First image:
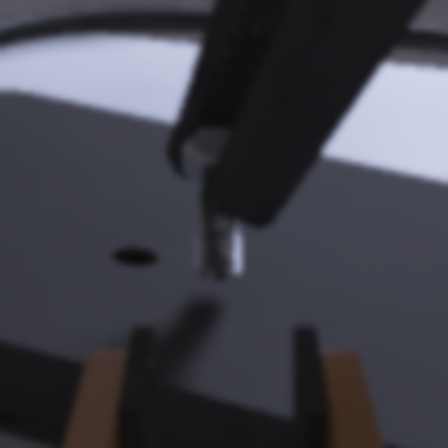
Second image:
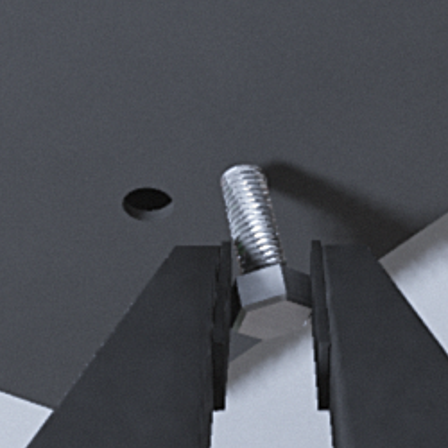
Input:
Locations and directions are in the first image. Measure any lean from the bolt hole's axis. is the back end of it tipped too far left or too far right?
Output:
left

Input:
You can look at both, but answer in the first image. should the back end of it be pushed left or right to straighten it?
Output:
right

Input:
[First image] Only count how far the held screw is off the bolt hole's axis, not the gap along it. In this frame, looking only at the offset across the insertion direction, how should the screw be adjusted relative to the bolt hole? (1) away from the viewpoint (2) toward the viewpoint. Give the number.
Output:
1

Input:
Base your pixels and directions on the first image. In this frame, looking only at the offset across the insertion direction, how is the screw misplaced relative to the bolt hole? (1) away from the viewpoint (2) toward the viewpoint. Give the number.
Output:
2

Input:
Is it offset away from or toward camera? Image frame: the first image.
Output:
Toward

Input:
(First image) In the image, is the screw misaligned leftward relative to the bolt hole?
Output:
No

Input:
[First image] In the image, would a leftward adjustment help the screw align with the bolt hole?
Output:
Yes

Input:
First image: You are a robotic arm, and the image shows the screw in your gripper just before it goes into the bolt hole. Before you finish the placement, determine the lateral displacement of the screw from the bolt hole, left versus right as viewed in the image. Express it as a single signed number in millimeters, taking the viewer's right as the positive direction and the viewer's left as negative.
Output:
+12.3 mm

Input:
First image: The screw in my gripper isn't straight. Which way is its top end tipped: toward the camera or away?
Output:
Toward the camera.
